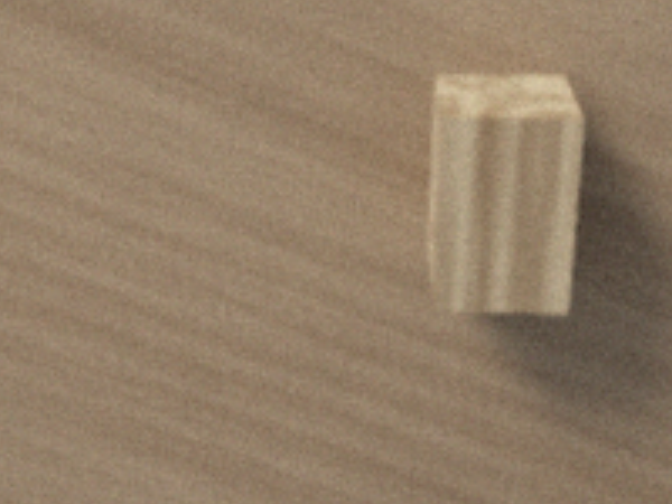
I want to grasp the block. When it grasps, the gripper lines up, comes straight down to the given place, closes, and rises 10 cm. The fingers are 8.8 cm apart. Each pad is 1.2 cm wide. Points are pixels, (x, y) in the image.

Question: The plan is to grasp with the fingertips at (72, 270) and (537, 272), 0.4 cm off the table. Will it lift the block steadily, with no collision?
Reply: No.
